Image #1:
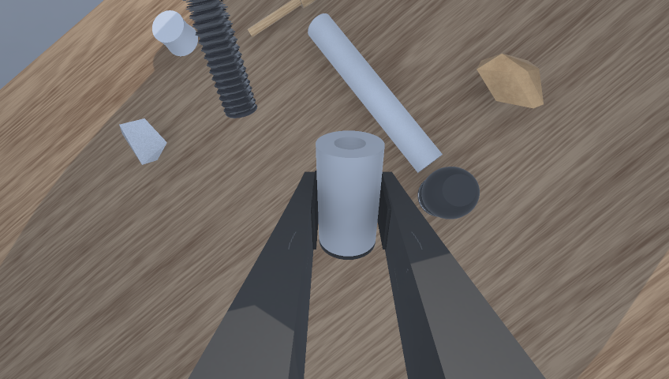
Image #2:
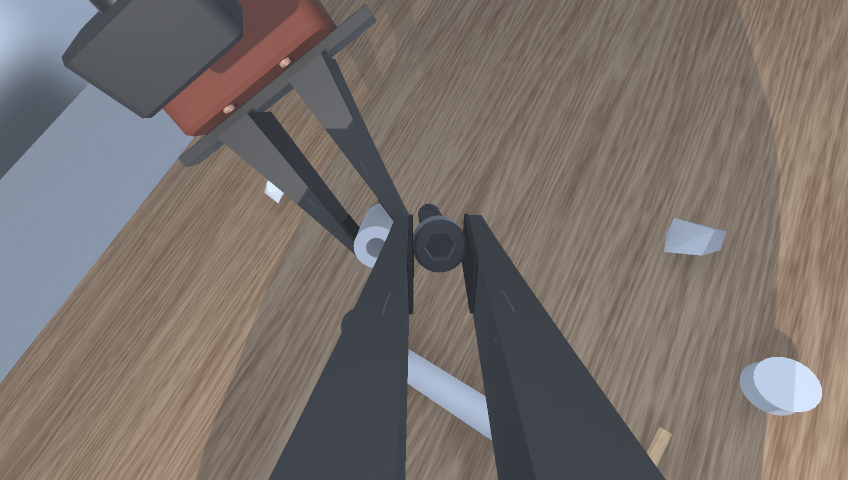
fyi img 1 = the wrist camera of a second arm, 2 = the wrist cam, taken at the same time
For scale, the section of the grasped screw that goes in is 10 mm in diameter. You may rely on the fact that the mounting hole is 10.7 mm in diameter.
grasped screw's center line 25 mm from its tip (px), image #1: x=210, y=17
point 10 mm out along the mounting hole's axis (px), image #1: x=350, y=113

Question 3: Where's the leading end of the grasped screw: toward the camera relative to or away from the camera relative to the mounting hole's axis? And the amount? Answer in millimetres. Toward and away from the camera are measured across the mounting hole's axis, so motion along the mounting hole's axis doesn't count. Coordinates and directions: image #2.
toward, 24.7 mm

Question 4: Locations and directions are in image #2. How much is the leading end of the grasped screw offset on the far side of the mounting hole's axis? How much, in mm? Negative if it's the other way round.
-24.7
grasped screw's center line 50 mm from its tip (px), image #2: x=436, y=236
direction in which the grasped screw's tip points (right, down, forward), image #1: [0.12, 0.77, 0.63]
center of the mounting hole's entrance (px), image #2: x=376, y=247
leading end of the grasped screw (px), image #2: x=428, y=214
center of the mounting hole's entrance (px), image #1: x=350, y=142

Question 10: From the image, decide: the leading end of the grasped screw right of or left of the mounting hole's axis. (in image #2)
right

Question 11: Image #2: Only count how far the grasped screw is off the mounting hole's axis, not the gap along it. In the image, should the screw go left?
Yes
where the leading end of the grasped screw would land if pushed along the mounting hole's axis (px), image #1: x=247, y=146

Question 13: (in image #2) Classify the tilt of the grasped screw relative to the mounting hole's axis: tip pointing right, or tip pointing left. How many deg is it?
0°
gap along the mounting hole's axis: 11.5 mm
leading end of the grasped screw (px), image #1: x=241, y=111

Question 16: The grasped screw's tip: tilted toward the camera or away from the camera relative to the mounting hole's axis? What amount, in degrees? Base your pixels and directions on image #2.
away, 10°

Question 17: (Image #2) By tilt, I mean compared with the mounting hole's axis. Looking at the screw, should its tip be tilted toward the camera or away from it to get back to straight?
toward
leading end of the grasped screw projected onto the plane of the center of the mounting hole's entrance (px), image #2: x=428, y=206

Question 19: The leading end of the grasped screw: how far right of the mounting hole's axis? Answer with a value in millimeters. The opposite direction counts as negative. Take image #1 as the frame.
-33.4

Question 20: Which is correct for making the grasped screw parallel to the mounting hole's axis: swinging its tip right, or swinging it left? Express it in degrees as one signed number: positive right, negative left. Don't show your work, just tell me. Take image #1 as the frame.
-8
